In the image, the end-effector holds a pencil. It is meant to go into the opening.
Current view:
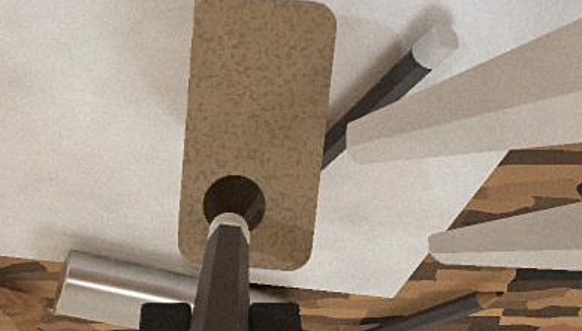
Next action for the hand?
Tilt the pencil's back end 2° right, pivoting on its leading end. Move the pencil 4.9 mm up in the image. Then guide it straight in.
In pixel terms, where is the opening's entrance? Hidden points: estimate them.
(234,205)
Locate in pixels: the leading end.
(229,230)
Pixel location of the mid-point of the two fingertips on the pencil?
(220,314)
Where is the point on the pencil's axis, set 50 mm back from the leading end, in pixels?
(222,296)
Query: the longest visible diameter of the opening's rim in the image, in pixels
63 px
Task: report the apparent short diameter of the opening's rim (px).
61 px
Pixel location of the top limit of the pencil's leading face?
(229,215)
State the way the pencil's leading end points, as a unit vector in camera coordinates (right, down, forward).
[0.06, -0.16, 0.99]
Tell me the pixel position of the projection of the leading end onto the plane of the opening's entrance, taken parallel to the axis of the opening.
(228,223)
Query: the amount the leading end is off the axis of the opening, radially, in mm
5.1 mm
